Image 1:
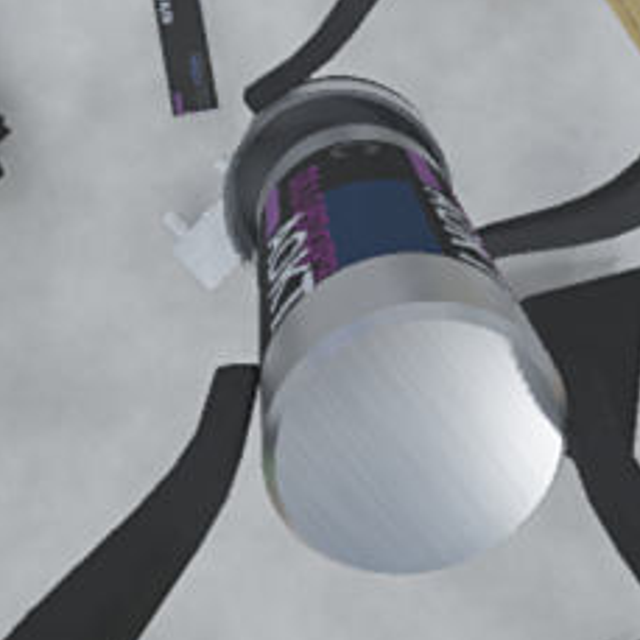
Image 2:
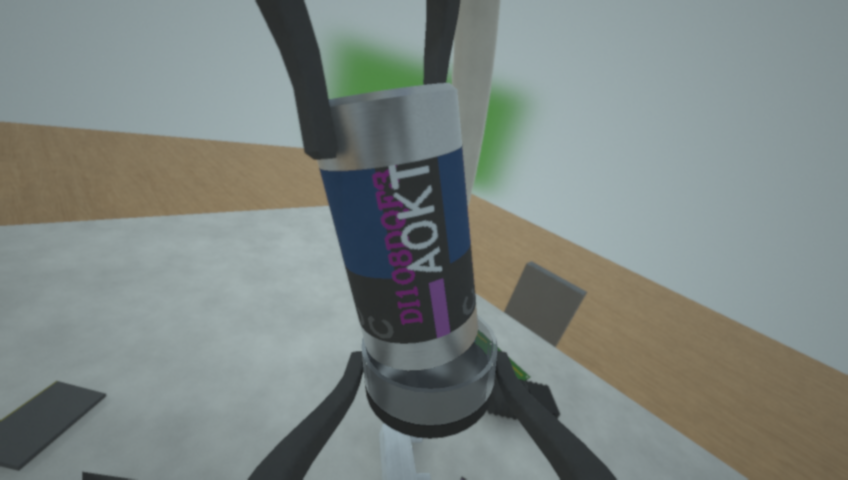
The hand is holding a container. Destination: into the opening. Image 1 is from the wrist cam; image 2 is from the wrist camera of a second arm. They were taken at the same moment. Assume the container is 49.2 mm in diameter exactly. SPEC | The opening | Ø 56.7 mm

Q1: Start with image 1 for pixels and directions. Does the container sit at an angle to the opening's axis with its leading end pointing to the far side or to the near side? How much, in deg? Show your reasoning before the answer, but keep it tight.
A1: If it were straight, the container would be seen about 17° from end-on
It's seen about 24° from end-on
Its back end leans 24 - 17 = 7° to the far side, so its leading end points to the near side
Answer: 7° to the near side
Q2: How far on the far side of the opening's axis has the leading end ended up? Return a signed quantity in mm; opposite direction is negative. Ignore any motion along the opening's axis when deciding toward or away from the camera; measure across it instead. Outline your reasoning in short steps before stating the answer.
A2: Image 1: leading end at (354, 214), opening at (339, 202)
Image 2: leading end at (421, 330), opening at (429, 338)
Let g be the gap along the axis, d the offset away from image 1's camera, and s the offset to the right in image 1
s ≈ 3.7 mm
In image 1 it looks 3.1 mm out along the axis: 0.27 g + 0.96 d - 0.03 s = 3.1
In image 2 it looks 3.1 mm out along the axis: 0.78 g + 0.32 d - 0.54 s = 3.1
Solving: g = 5.8 mm, d = 1.7 mm
Answer: 1.7
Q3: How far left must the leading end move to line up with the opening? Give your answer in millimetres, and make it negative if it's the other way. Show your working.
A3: Leading end at (354, 214), opening at (339, 202)
Gap along the axis ≈ 5.9 mm
Pushed straight in, it lands at (353, 207)
Its miss has a component of 14.2 px right
Scale that way ≈ 3.84 px/mm
Offset = 14.2 / 3.84 = 3.7 mm
Answer: 3.7
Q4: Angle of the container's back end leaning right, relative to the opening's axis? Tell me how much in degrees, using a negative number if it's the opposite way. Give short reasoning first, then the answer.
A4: Leading end at (354, 214)
50 mm back along its center line: (381, 309)
If it were straight, that would be at (360, 286)
The difference has a component of 20.0 px right
At about 4.97 px/mm, that's 20.0 / 4.97 = 4.0 mm
Its back end leans asin(4.0 / 50) = 5° that way, so its leading end points left
Answer: 5
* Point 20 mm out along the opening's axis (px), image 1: (339, 225)
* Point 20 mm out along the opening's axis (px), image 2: (429, 300)
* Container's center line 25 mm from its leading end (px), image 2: (413, 281)
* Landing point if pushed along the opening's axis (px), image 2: (421, 341)
